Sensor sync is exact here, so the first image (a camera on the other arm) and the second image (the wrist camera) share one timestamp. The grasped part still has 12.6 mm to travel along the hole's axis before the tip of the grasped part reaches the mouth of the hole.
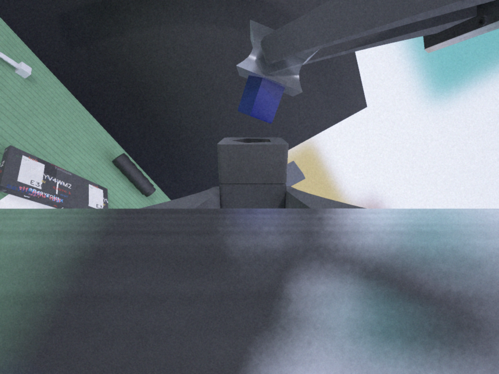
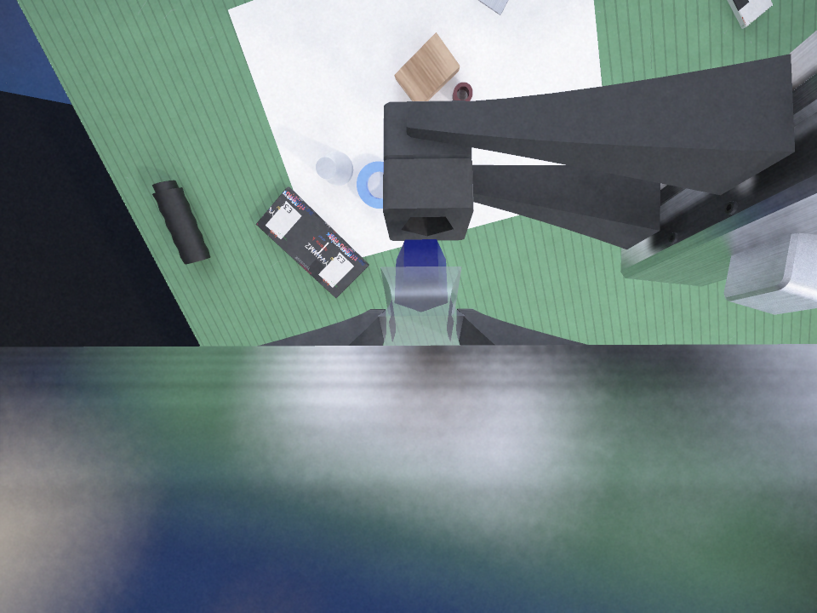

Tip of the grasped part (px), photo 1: (255, 118)
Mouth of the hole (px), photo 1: (252, 140)
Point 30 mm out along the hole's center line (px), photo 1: (252, 84)
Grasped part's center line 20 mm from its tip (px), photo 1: (268, 82)
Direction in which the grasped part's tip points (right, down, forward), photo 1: [-0.34, 0.90, 0.29]
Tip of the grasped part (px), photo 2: (420, 252)
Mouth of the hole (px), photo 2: (427, 226)
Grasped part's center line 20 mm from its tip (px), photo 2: (421, 292)
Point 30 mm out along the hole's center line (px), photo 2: (428, 293)
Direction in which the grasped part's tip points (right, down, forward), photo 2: [0.01, -0.88, 0.48]
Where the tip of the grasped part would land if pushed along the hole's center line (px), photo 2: (420, 224)
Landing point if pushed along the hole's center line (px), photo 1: (255, 139)
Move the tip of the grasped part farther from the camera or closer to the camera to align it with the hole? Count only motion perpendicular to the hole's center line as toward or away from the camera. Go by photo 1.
Closer
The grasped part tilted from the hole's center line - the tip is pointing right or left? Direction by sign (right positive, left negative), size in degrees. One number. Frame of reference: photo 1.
-20
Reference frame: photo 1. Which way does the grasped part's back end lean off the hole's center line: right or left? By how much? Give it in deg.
20° right
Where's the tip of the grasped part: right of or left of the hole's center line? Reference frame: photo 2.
Left
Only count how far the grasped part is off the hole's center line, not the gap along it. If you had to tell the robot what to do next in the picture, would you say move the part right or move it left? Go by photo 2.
I'd say move it right.
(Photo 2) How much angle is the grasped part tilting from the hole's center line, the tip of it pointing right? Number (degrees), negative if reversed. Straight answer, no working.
0
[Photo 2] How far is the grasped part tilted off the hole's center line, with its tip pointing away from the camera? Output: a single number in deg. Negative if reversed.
+20
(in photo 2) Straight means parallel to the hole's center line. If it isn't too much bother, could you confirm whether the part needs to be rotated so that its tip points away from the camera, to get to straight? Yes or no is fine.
No
